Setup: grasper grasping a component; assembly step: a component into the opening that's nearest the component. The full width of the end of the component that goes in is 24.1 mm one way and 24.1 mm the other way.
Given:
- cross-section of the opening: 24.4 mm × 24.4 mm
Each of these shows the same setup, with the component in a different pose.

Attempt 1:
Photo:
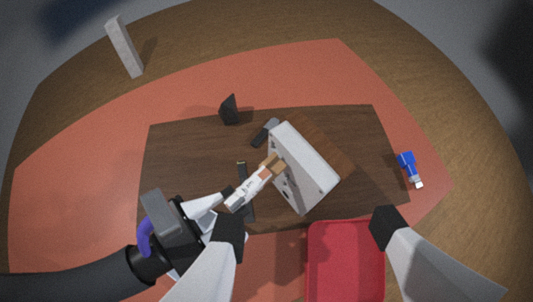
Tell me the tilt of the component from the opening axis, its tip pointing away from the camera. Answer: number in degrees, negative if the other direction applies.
+4
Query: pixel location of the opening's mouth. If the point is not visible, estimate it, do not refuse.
[276, 150]
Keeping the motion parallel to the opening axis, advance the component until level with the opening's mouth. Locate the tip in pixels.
[283, 158]
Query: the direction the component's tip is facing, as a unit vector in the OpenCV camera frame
[0.70, -0.63, 0.34]

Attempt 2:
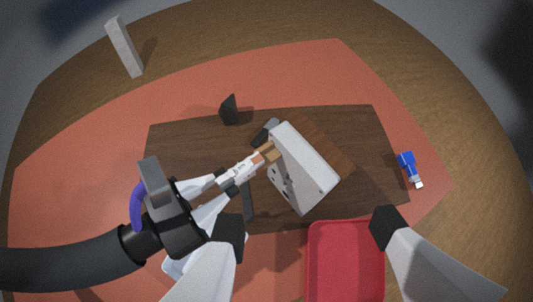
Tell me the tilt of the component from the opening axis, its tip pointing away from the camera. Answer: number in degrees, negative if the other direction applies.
0
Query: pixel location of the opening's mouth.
[276, 150]
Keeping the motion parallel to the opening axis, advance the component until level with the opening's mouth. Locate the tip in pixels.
[276, 150]
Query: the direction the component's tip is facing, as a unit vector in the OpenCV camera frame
[0.80, -0.53, 0.28]

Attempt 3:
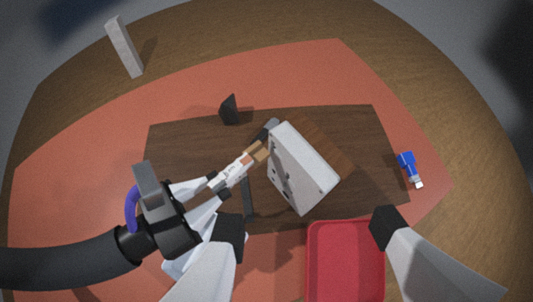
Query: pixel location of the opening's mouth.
[276, 150]
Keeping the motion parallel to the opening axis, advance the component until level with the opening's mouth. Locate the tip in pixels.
[271, 145]
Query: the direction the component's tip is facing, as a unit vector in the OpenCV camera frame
[0.75, -0.61, 0.27]

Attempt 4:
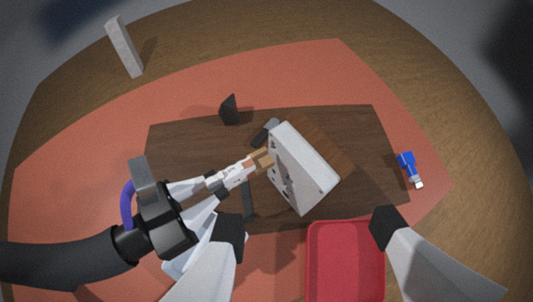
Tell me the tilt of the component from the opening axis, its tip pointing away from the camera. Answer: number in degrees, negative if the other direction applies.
-2
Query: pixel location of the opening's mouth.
[276, 150]
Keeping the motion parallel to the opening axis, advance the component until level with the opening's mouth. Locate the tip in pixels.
[277, 152]
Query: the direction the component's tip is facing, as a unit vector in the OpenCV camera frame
[0.86, -0.45, 0.24]

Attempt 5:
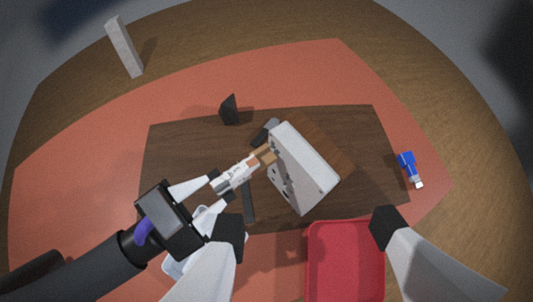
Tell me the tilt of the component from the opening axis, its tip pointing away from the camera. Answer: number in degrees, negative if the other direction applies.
0
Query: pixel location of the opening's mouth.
[276, 150]
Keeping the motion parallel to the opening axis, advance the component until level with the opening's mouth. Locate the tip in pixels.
[276, 150]
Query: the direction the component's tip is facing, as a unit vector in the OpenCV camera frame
[0.80, -0.52, 0.28]

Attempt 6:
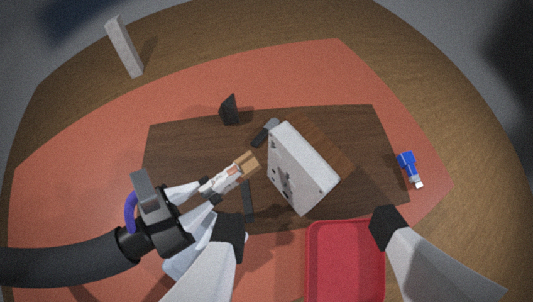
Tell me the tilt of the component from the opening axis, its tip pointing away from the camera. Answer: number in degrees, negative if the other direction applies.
-21
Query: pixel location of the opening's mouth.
[276, 150]
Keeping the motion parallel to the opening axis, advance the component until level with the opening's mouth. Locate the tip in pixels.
[274, 148]
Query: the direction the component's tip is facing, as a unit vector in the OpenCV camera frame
[0.82, -0.57, -0.08]

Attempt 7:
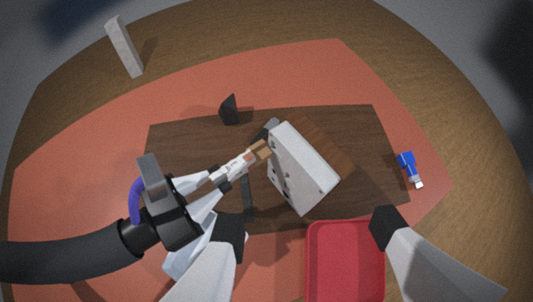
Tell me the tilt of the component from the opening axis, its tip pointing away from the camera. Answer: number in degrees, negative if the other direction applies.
0
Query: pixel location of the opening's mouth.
[276, 150]
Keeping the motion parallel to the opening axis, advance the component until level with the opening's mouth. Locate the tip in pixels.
[269, 146]
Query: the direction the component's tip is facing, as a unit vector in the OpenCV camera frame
[0.80, -0.53, 0.28]
